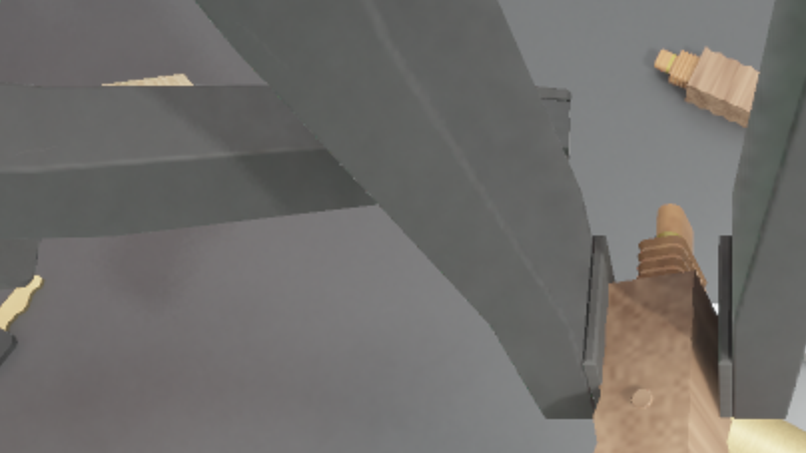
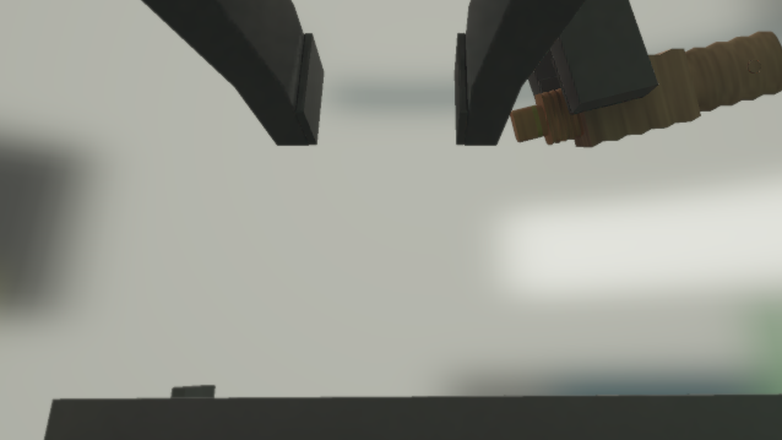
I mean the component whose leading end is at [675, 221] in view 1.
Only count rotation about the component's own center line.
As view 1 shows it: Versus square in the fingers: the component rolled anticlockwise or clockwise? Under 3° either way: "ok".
Anticlockwise
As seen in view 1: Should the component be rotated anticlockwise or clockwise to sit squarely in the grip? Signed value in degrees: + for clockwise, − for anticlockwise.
15
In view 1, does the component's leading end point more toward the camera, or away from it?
Away
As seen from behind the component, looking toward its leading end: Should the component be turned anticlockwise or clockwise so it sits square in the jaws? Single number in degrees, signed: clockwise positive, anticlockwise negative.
15
